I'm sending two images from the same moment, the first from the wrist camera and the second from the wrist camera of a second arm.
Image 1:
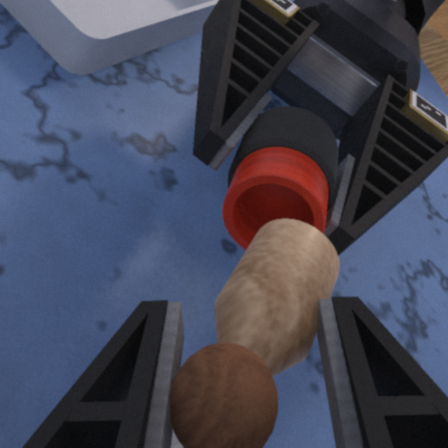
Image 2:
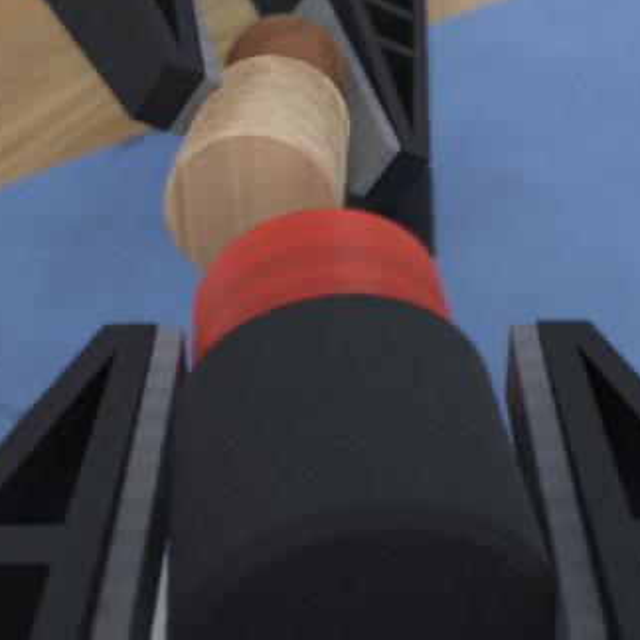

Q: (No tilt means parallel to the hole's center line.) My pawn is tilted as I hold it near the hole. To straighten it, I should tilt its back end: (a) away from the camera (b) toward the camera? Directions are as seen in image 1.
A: b
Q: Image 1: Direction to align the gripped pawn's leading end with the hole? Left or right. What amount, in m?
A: left, 0.0058 m
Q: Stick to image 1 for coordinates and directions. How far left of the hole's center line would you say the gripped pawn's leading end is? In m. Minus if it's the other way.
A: -0.0058
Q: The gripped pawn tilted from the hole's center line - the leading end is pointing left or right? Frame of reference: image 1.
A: right
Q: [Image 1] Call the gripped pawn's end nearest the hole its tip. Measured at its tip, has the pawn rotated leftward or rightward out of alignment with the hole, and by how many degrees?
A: Rightward, 12°
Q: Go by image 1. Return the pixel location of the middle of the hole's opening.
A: [272, 219]
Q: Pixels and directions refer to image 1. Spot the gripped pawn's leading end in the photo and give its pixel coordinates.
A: [296, 255]
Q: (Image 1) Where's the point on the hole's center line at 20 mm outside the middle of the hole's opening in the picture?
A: [255, 288]
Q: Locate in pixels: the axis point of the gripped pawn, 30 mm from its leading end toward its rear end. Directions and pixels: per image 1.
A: [229, 389]
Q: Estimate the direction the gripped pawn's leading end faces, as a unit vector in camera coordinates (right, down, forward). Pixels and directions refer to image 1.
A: [0.39, -0.38, 0.84]
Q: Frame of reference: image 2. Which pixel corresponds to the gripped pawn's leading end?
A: [252, 211]
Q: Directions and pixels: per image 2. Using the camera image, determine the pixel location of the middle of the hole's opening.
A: [318, 308]
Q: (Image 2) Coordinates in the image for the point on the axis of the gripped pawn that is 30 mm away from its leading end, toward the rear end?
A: [283, 82]
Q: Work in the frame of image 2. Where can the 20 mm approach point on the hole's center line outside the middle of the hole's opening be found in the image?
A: [298, 171]
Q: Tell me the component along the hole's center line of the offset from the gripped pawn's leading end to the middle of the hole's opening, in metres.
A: 0.0099 m
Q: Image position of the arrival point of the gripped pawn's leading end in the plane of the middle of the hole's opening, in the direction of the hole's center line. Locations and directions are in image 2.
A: [257, 284]
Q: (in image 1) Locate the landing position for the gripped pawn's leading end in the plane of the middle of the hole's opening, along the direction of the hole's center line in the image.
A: [301, 223]
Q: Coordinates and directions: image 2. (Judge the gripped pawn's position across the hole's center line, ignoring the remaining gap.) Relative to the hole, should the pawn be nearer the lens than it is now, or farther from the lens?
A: Farther
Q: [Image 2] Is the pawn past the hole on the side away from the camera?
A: No
